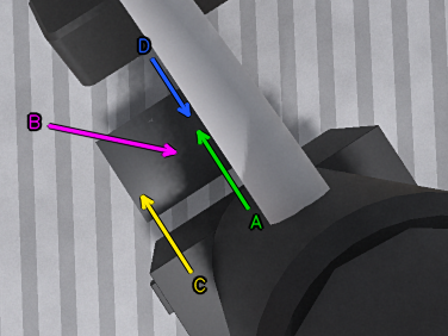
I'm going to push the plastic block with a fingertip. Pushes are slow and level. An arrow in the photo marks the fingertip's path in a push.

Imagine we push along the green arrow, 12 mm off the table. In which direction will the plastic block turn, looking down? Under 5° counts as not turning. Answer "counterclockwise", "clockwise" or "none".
counterclockwise
